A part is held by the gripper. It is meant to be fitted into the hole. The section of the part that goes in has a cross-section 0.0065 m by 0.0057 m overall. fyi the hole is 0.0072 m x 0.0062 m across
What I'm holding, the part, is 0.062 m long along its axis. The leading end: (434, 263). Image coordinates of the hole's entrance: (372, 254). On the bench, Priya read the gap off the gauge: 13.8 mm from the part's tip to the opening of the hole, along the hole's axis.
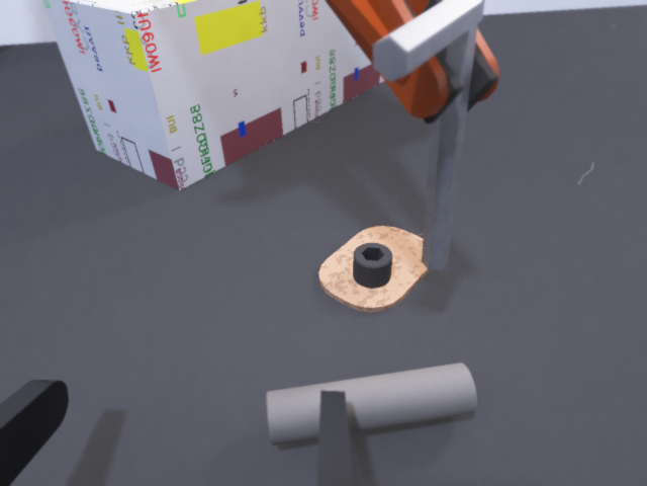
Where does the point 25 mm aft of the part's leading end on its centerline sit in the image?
(442, 182)

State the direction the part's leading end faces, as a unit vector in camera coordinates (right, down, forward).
[0.10, 0.72, 0.68]

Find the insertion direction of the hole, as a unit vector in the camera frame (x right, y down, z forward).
[0.02, 0.78, 0.62]

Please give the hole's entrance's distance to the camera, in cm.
14.1 cm

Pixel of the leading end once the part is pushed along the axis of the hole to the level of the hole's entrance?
(427, 301)

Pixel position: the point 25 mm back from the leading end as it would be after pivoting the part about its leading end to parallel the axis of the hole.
(449, 177)

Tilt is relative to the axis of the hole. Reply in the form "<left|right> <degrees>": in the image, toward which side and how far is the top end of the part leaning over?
left 3.3

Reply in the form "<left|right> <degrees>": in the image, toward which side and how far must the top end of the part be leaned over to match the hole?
right 3.3

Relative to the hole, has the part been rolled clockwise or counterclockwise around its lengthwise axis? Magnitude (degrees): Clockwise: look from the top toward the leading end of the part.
0.0 degrees

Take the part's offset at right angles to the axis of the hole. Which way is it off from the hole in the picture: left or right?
Right

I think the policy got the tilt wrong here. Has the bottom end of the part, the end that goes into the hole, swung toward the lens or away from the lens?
away

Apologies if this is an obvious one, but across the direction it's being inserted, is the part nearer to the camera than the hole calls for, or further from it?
nearer

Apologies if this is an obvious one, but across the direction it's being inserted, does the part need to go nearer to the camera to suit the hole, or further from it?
further
